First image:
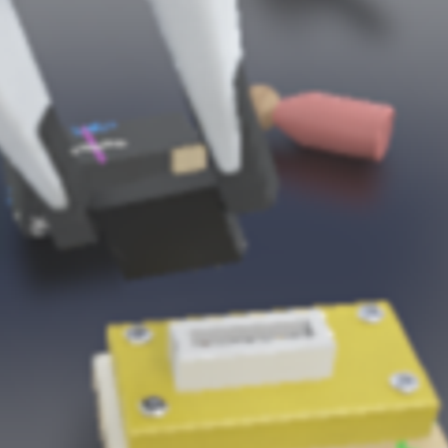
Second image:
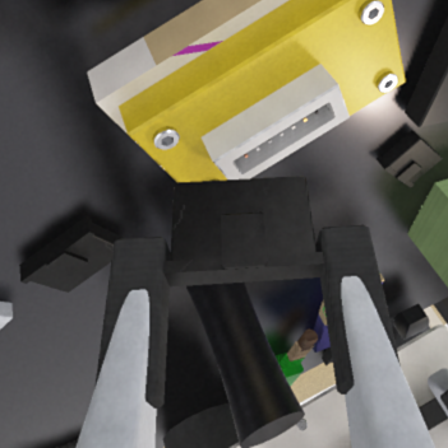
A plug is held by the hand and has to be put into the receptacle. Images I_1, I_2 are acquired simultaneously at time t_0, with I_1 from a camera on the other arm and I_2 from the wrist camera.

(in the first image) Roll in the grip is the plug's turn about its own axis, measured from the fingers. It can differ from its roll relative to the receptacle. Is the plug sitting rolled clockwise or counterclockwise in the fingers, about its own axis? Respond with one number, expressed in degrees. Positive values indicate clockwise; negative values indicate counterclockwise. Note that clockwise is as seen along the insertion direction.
0.0
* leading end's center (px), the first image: (184, 263)
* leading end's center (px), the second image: (240, 186)
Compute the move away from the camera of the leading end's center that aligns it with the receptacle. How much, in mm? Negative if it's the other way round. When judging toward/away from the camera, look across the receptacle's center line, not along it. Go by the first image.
-6
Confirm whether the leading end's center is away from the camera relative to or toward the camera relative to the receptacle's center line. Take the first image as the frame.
away
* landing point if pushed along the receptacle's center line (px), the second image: (220, 146)
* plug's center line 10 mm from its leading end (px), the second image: (243, 235)
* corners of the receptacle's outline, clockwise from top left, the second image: (231, 162), (329, 101), (336, 117), (241, 175)
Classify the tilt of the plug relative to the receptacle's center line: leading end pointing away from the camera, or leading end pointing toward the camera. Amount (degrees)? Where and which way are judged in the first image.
away, 4.2 deg
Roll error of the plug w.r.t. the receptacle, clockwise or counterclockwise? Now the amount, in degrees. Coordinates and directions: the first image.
clockwise, 20.9 deg
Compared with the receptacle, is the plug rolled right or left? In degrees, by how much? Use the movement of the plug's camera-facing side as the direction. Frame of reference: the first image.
left, 20.9 deg
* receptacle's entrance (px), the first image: (251, 333)
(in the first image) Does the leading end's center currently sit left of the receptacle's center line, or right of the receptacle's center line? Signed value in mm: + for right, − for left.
-14
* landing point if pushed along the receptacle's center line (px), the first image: (183, 311)
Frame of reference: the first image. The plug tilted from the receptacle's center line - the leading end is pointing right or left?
right
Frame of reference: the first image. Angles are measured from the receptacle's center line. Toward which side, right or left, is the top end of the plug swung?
left
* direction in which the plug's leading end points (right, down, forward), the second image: [-0.07, -0.80, 0.60]
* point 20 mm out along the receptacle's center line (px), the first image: (259, 241)
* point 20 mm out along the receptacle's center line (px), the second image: (330, 209)
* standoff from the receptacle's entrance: 11 mm
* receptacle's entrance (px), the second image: (284, 139)
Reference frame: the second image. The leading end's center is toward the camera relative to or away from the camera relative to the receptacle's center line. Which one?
toward
